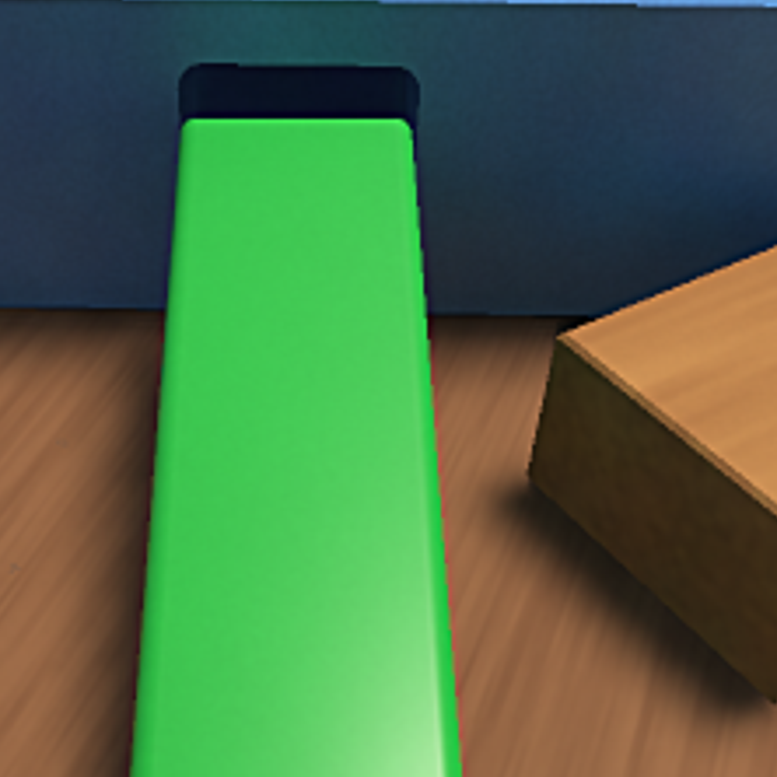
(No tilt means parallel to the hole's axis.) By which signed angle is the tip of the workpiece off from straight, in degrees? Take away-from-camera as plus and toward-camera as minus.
-6°
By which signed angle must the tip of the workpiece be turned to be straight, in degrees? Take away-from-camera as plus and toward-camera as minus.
+6°
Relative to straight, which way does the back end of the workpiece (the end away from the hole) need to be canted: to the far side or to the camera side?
Camera side
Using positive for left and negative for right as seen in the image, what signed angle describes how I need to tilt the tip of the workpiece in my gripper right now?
-2°
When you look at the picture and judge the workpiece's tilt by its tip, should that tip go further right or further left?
The tip should go further right.
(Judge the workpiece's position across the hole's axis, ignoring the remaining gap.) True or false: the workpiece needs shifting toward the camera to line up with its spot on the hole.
True
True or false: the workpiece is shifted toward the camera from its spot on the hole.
False
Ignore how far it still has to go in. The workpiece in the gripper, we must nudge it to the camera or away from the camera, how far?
To the camera, 2 mm.
